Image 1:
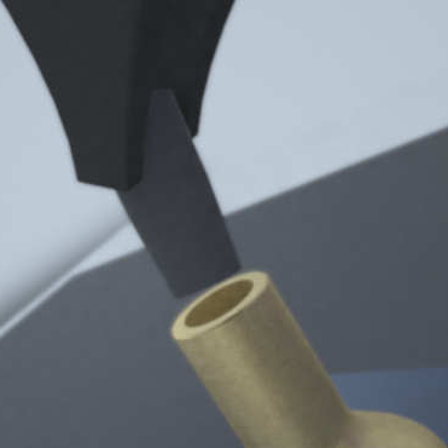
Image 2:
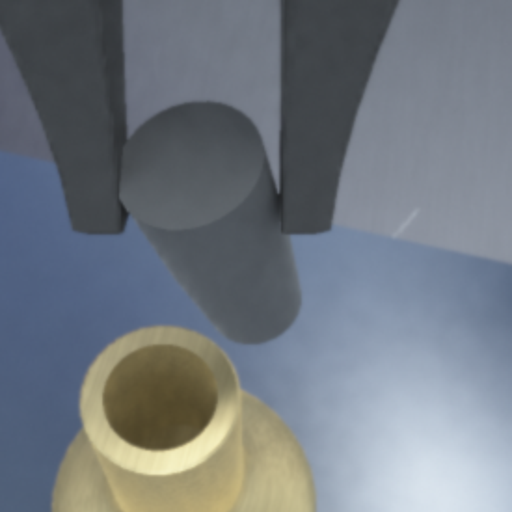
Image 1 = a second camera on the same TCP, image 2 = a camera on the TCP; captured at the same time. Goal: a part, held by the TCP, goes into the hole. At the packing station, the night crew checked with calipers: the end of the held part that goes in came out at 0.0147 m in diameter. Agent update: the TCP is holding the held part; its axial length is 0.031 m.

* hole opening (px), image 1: (218, 302)
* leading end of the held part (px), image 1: (208, 283)
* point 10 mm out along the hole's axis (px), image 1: (190, 259)
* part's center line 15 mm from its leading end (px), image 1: (169, 199)
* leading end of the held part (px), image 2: (255, 301)
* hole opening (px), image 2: (160, 396)
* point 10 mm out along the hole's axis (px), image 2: (153, 365)
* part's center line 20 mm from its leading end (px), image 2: (215, 219)
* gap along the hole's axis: 8.7 mm
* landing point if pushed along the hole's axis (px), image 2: (255, 331)
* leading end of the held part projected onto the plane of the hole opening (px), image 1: (235, 326)
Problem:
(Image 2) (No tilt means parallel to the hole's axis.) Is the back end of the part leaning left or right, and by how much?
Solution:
Left, 12°
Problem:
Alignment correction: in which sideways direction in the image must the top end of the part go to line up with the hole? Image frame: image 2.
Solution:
Right
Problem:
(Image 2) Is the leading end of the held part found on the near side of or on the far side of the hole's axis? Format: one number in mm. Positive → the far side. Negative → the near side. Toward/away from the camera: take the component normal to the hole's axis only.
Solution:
8.0
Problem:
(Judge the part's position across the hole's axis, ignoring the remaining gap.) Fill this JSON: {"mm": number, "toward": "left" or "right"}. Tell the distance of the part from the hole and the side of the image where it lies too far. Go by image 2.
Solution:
{"mm": 13.5, "toward": "right"}
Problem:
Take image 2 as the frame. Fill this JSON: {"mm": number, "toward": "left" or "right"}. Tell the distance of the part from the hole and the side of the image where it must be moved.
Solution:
{"mm": 13.5, "toward": "left"}
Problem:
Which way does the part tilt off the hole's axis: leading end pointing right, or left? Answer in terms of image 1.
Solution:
left
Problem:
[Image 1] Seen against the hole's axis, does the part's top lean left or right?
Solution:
right
